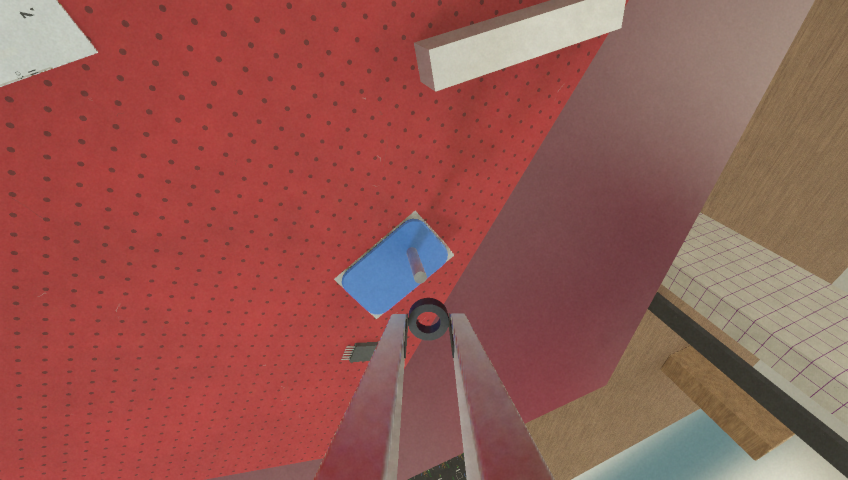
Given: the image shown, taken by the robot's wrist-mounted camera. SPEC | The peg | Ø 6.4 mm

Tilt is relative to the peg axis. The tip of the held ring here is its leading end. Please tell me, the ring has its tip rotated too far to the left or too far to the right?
Too far to the right.
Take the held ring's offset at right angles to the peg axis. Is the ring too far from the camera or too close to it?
Too far from the camera, by 13 mm.
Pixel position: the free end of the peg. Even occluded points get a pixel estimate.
(420, 277)
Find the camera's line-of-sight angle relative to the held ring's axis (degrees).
29
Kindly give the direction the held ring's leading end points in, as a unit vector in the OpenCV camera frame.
[0.00, -0.30, 0.95]
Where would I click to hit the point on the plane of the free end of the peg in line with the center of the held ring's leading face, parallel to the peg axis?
(423, 300)
